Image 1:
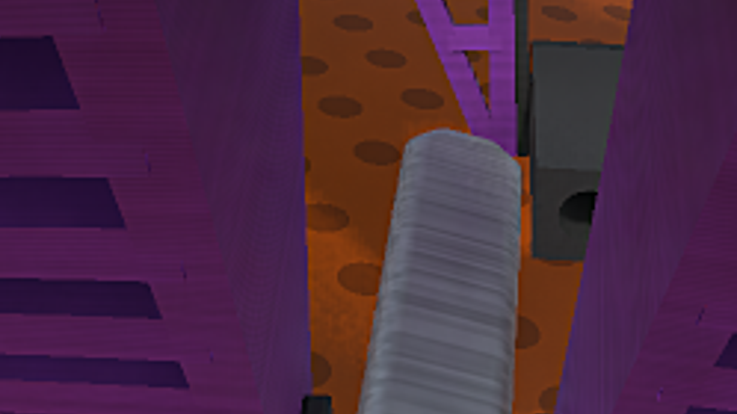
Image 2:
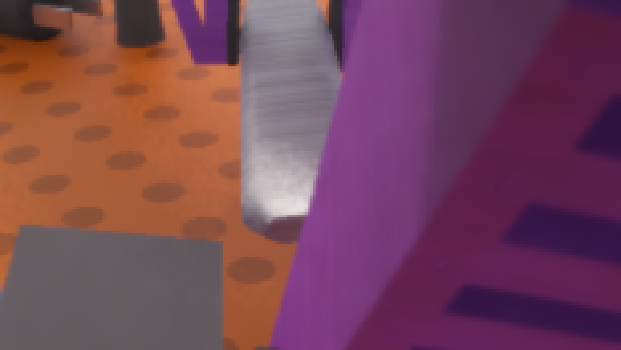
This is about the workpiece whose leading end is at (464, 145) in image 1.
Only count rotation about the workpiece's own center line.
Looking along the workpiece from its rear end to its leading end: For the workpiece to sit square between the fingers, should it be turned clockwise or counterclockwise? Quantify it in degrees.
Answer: counterclockwise, 12°
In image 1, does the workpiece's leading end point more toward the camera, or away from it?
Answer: away
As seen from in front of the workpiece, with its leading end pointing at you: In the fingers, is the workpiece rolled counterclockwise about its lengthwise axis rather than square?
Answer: yes
